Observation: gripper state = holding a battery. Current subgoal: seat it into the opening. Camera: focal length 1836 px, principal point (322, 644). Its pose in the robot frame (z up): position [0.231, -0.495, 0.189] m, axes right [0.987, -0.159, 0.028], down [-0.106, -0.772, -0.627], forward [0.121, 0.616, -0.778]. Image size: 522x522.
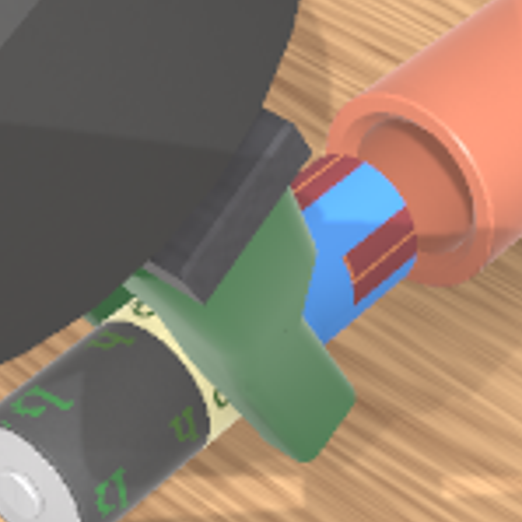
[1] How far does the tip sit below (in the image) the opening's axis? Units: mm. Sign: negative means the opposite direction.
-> -1
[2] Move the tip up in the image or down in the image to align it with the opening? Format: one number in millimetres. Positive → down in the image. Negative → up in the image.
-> 1
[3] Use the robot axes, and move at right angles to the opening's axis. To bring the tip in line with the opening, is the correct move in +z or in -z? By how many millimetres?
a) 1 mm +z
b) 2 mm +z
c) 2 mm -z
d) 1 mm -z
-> c
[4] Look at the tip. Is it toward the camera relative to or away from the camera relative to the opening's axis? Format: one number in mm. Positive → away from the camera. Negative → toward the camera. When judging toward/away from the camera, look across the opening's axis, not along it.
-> -2
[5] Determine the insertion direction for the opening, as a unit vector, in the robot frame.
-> [0.75, 0.66, 0.00]
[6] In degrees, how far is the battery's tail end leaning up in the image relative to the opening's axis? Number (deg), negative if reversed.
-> -1
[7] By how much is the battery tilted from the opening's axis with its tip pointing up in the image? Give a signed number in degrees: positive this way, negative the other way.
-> 1
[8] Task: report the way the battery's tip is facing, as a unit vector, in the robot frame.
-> [0.73, 0.68, 0.00]
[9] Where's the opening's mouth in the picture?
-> (405, 194)
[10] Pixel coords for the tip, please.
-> (359, 219)
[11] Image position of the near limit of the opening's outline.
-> (446, 163)
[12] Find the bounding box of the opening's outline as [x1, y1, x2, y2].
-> [348, 125, 465, 259]
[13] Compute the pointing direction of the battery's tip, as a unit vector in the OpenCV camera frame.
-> [0.61, -0.60, 0.51]
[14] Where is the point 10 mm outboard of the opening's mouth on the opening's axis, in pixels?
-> (363, 226)
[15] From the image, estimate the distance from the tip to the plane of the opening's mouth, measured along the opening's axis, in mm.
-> 11 mm
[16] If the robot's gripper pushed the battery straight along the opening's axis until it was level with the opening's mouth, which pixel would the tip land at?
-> (407, 183)
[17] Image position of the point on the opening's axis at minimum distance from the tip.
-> (358, 230)
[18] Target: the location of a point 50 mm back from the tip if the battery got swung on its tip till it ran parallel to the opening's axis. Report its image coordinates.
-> (121, 400)
